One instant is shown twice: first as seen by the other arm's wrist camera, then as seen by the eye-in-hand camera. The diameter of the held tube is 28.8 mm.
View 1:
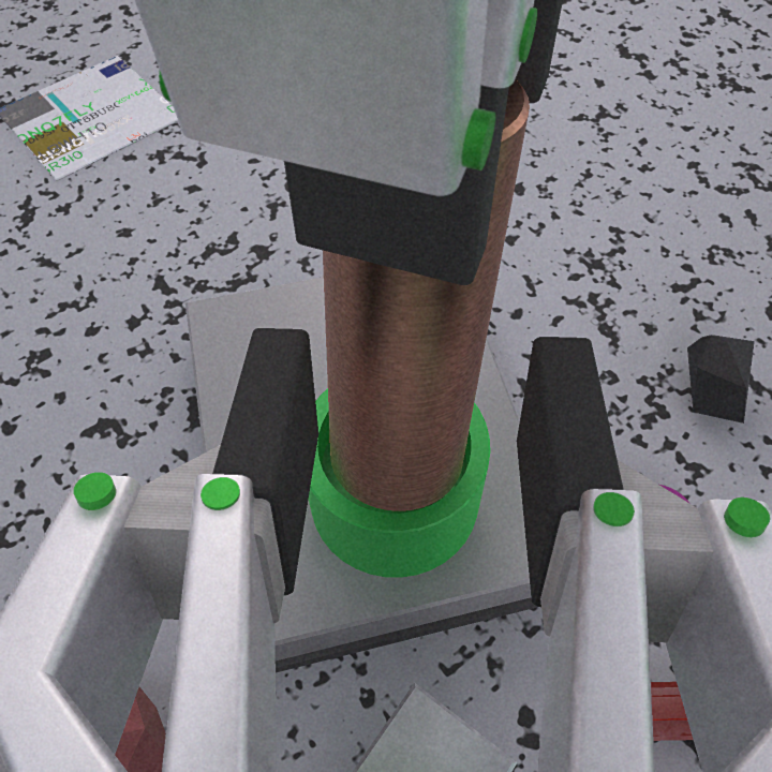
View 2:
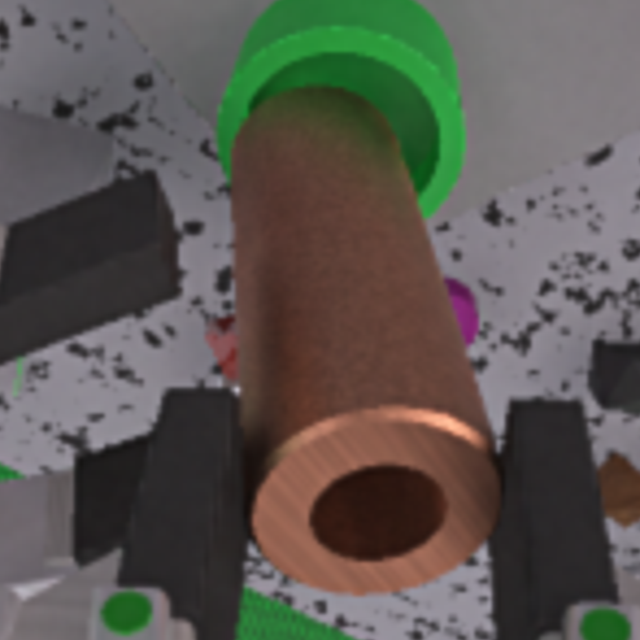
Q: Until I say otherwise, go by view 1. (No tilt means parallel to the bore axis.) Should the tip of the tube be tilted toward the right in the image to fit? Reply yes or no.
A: yes

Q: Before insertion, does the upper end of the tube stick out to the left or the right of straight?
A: right

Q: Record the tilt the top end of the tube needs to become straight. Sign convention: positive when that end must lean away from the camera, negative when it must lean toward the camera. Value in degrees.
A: -8°

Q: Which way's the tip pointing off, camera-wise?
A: Toward the camera.

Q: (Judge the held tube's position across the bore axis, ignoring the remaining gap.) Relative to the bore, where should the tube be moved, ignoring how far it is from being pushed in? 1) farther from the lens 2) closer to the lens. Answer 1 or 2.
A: 1

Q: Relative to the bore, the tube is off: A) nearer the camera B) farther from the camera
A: A

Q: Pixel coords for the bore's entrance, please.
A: [394, 442]

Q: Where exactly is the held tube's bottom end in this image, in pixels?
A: [396, 453]

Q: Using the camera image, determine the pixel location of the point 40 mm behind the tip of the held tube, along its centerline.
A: [406, 321]

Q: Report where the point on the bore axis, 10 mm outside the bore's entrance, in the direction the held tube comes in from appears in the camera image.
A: [394, 419]

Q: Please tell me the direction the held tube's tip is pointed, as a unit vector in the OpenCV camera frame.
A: [-0.03, 0.66, 0.75]

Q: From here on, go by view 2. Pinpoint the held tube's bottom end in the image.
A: [314, 162]

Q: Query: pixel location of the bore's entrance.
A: [340, 144]

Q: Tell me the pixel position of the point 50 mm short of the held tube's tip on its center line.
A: [346, 333]

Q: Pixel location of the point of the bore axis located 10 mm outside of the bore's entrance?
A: [337, 170]

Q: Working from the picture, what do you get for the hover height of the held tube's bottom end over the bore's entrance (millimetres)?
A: 3 mm

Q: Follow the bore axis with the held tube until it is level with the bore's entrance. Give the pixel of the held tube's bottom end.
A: [315, 153]

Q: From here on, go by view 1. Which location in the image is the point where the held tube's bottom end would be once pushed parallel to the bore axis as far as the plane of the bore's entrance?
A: [396, 460]

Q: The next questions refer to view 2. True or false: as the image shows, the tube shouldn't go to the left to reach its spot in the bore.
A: True

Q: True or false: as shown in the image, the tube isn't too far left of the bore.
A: False
